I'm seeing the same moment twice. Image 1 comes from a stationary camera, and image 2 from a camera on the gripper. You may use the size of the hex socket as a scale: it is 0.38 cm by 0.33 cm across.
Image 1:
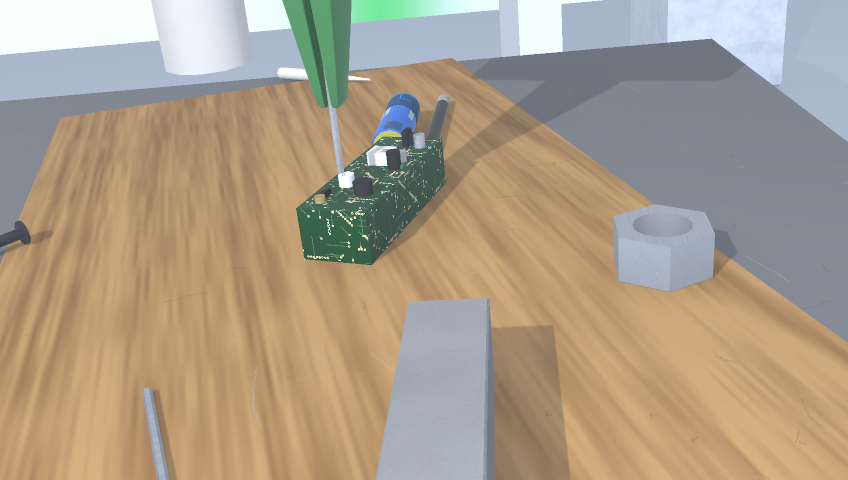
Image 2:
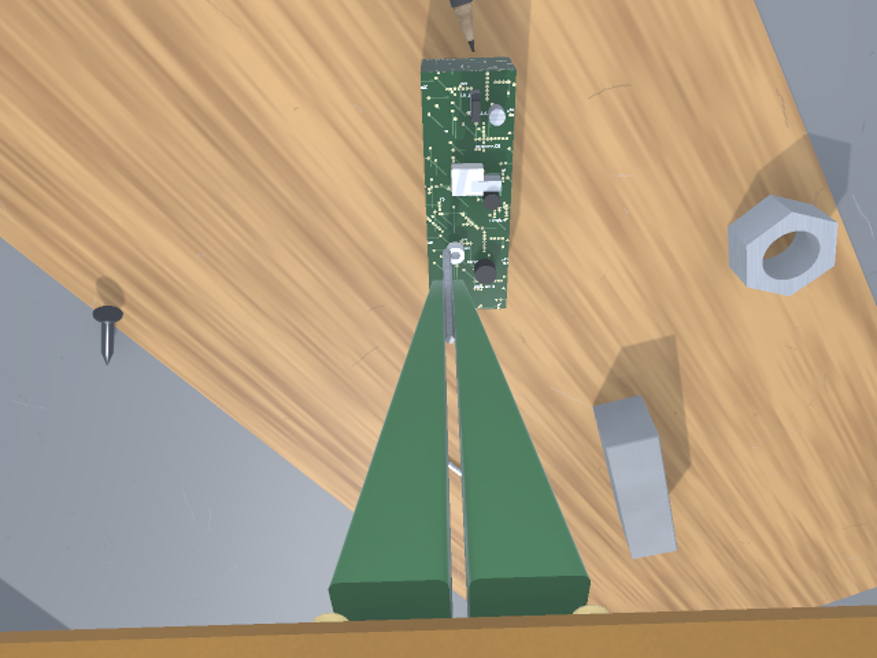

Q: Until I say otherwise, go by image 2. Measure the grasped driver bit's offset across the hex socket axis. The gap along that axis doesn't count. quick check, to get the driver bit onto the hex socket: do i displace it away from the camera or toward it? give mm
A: away from the camera, 1.8 mm
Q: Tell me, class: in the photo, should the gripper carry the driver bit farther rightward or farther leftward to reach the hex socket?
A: It should carry it farther rightward.
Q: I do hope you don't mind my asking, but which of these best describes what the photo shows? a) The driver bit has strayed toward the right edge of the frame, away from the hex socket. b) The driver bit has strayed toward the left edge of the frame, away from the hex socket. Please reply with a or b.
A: b
